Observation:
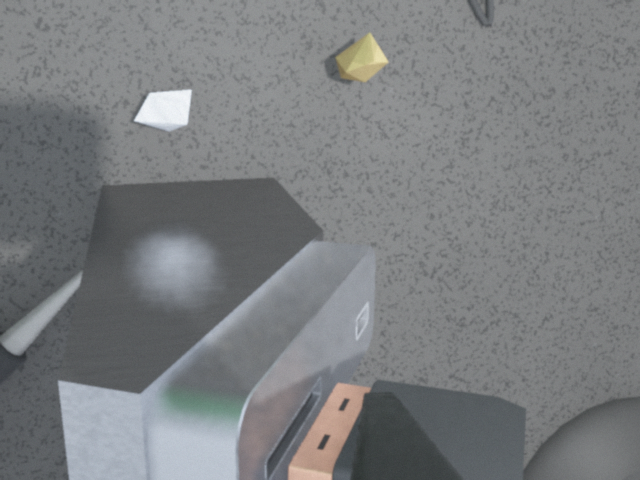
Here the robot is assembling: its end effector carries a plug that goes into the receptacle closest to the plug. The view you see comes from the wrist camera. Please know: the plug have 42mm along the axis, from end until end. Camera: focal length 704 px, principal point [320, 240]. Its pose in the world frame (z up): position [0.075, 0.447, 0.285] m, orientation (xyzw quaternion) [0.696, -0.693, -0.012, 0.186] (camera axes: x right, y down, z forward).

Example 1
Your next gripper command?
It's lined up and straight, so push it straight in.
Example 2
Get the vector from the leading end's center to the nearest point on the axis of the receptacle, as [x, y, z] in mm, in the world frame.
[0.0, 0.0, 0.0]
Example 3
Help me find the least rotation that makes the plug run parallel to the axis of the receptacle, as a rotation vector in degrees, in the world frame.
[0, 0, 0]
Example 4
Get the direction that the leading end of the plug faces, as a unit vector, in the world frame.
[-0.03, 0.86, -0.52]
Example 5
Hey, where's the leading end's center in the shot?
[315, 428]
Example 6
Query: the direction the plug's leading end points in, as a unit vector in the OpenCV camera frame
[-0.96, -0.09, 0.28]
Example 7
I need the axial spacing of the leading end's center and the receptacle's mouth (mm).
4.2
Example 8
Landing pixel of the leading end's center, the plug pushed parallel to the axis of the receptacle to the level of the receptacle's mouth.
[296, 424]
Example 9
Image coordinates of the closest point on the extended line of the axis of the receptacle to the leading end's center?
[315, 427]
